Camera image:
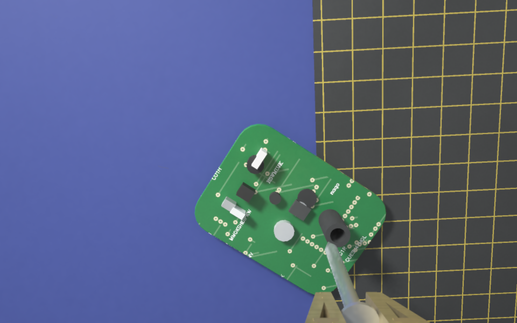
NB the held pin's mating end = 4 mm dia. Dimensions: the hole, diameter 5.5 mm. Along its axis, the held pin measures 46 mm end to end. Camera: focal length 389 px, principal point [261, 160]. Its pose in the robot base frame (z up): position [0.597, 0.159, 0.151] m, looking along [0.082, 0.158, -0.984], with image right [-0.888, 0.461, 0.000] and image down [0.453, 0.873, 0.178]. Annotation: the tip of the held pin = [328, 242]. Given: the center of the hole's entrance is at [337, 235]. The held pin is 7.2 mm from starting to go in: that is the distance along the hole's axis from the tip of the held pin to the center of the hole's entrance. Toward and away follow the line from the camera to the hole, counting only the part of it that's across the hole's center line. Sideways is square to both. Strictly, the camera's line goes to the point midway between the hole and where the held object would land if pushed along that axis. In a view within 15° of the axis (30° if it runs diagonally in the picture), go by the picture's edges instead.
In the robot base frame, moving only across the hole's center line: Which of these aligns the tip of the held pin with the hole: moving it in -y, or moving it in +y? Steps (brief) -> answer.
Move right ≈ 3.9 mm, along [-1.00, 0.02, 0.00]
Move away from the camera ≈ 2.3 mm, along [0.02, 1.00, 0.00]
y: 3.9 × 0.02 + 2.3 × 1.0 = 2.4 mm
Answer: +y
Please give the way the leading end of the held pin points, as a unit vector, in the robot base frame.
[-0.02, 0.02, -1.00]
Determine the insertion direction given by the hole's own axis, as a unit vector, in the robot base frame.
[0.00, 0.00, -1.00]
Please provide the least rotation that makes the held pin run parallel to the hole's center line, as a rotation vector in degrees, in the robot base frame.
[-1, -1, 0]
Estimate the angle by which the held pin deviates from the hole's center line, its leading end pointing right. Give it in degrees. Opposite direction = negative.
1
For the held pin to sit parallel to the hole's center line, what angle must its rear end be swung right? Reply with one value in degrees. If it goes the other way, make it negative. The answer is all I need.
1
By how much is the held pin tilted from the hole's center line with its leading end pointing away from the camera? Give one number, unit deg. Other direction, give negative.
1
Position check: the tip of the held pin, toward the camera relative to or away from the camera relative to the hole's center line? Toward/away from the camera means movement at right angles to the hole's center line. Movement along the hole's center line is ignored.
Toward
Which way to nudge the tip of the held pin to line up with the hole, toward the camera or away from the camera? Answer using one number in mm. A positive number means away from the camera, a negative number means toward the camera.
2.3
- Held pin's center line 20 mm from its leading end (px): [338, 269]
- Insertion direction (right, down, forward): [0.00, -0.18, 0.98]
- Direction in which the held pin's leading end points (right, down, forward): [0.02, -0.17, 0.98]
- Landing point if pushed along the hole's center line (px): [325, 234]
